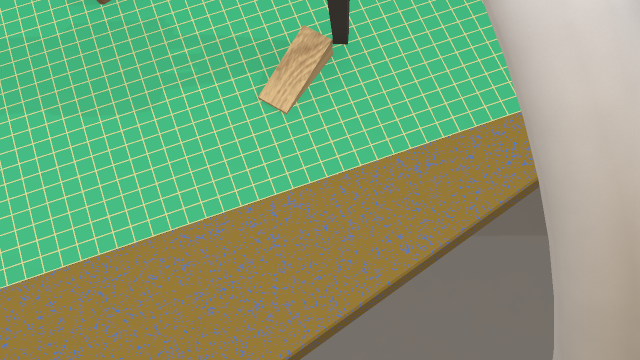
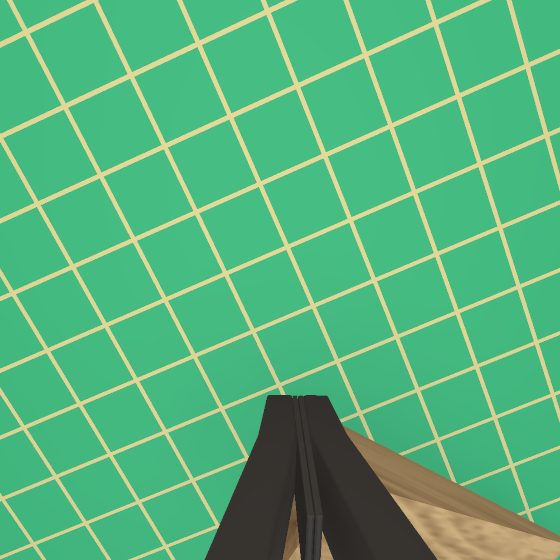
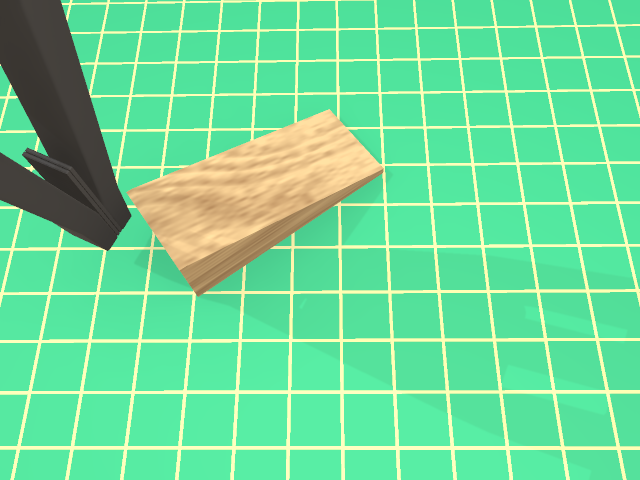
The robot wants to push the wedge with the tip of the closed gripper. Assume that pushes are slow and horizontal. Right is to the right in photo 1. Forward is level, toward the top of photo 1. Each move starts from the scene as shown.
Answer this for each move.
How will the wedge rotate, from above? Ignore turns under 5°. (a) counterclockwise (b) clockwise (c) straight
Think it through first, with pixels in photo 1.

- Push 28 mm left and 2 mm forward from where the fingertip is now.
Center of mass: [301, 63]
Path: [340, 38] to [311, 36]
Looking along the push, its line passes 28 mm right of the center of mass.
Pushing on the right turns it counterclockwise.
Answer: a

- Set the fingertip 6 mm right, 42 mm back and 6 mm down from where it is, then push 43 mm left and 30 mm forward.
Center of mass: [301, 63]
Path: [347, 78] to [302, 53]
Looking along the push, its line passes 10 mm right of the center of mass.
Pushing on the right turns it counterclockwise.
Answer: a

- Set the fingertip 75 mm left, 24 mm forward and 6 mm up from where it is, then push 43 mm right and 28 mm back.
Center of mass: [301, 63]
Path: [262, 15] to [306, 38]
Looking along the push, its line passes 20 mm left of the center of mass.
Pushing on the left turns it clockwise.
Answer: b

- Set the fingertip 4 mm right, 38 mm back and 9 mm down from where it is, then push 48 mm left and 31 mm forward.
Center of mass: [301, 63]
Path: [345, 76] to [295, 50]
Looking along the push, its line passes 12 mm right of the center of mass.
Pushing on the right turns it counterclockwise.
Answer: a

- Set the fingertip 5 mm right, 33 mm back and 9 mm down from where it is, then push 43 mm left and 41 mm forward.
Center of mass: [301, 63]
Path: [347, 72] to [301, 37]
Looking along the push, its line passes 23 mm right of the center of mass.
Pushing on the right turns it counterclockwise.
Answer: a

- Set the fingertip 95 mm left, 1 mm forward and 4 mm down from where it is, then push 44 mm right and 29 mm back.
Center of mass: [301, 63]
Path: [242, 41] to [287, 66]
Looking along the push, its line passes 10 mm right of the center of mass.
Pushing on the right turns it counterclockwise.
Answer: a
